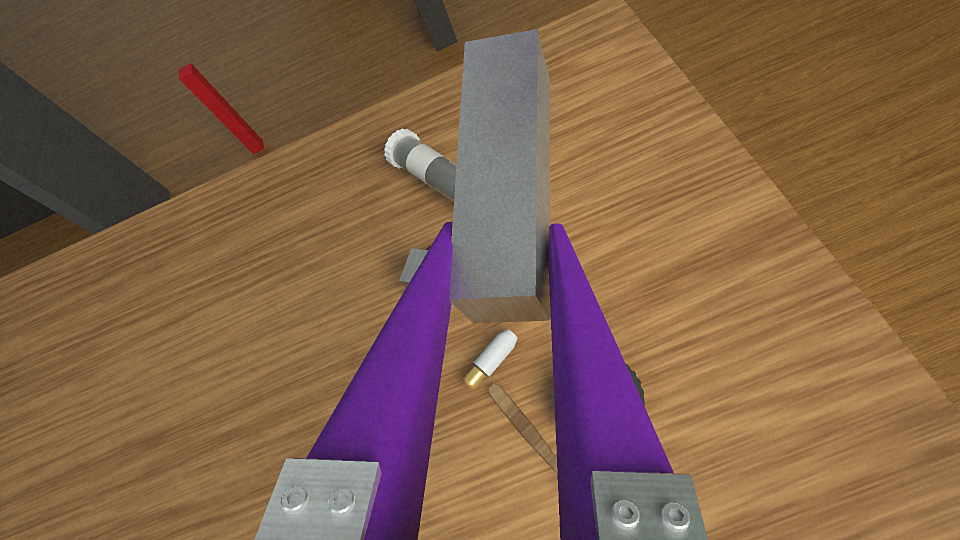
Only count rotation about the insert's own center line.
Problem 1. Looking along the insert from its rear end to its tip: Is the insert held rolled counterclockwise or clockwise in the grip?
Counterclockwise

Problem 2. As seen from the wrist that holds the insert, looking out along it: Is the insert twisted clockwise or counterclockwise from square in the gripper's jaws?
Counterclockwise

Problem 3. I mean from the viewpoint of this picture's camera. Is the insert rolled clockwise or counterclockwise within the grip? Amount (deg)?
Counterclockwise, 13 degrees
